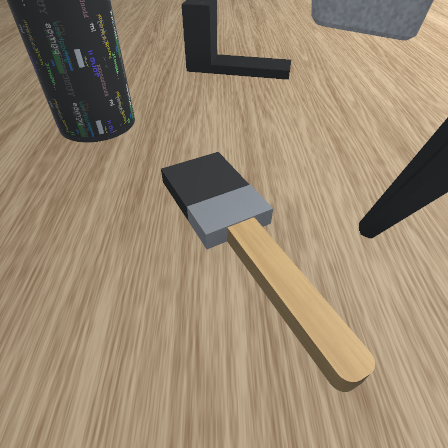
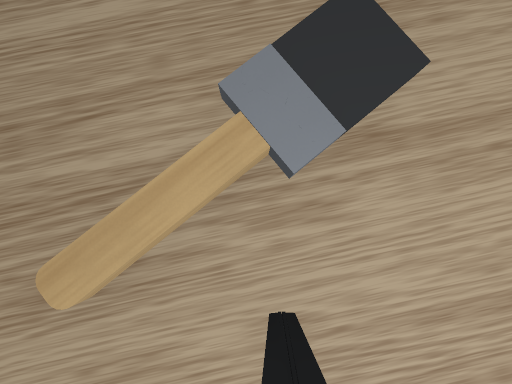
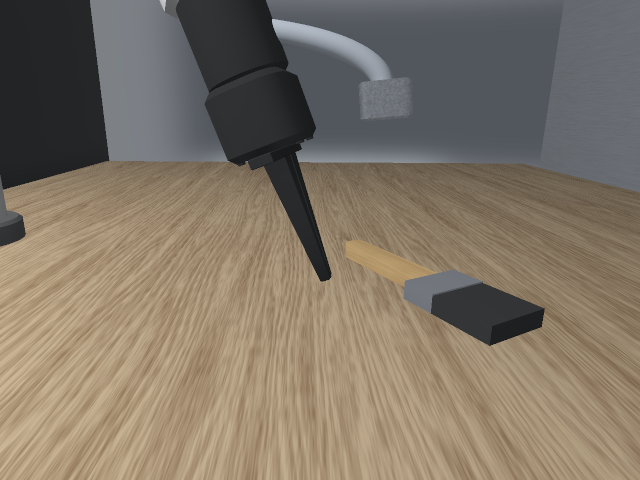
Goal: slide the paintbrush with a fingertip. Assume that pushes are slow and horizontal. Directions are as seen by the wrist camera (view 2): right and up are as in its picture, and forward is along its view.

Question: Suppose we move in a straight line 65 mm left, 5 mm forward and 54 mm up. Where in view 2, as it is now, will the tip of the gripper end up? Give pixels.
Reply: (112, 172)

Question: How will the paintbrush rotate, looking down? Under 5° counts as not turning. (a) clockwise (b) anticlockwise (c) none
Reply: a
